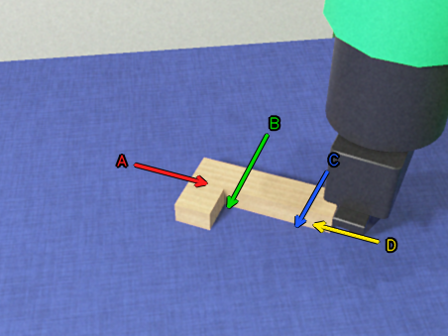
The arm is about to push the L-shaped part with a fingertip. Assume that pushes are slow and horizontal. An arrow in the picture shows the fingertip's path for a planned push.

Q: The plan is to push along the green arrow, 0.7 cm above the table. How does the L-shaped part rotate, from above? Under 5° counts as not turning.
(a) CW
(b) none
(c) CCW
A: c
